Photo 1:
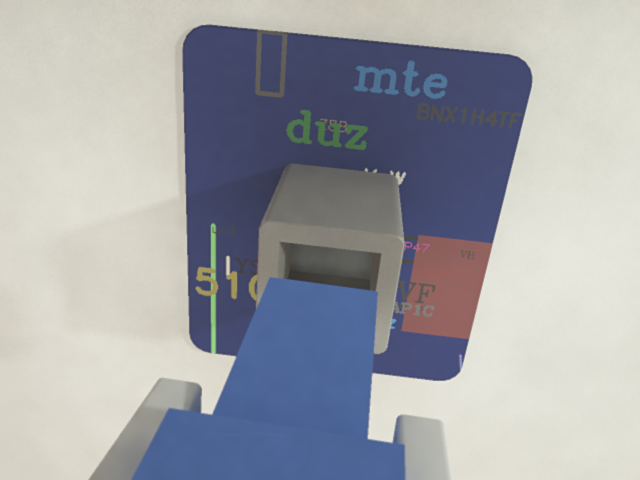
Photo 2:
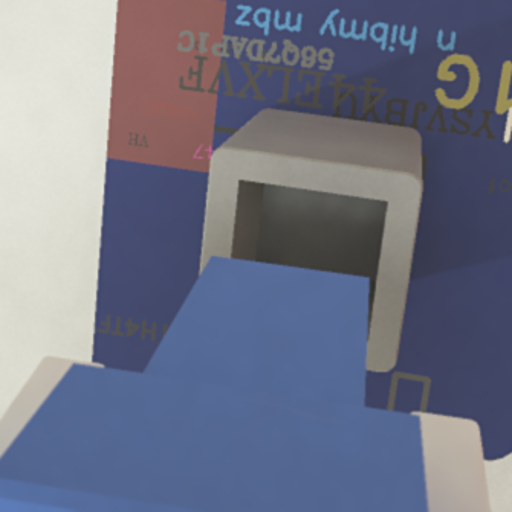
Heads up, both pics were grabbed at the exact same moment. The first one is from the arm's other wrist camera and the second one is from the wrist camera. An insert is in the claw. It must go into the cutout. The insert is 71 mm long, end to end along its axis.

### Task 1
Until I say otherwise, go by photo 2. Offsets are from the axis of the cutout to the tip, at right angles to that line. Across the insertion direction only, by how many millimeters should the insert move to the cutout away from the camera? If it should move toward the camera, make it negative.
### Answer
-4.7 mm
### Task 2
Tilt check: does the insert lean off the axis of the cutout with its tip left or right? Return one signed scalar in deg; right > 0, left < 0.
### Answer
-2
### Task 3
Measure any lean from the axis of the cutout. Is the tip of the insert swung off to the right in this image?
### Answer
No.
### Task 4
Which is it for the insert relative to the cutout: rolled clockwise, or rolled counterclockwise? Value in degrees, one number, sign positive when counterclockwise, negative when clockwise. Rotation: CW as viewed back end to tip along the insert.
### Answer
0
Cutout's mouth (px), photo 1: (325, 291)
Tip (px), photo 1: (319, 329)
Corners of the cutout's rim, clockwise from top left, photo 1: (279, 241), (381, 253), (368, 337), (274, 325)
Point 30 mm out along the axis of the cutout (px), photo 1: (315, 357)
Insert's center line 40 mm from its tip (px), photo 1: (290, 458)
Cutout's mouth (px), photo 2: (304, 261)
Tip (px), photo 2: (281, 339)
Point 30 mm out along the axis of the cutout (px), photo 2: (279, 323)
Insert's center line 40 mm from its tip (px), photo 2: (242, 484)
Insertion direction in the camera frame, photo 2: [0.14, -0.19, 0.97]
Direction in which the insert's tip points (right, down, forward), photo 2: [0.10, -0.20, 0.97]
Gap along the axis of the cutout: 25.4 mm
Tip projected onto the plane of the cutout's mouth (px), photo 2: (301, 285)
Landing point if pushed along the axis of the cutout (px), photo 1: (327, 276)
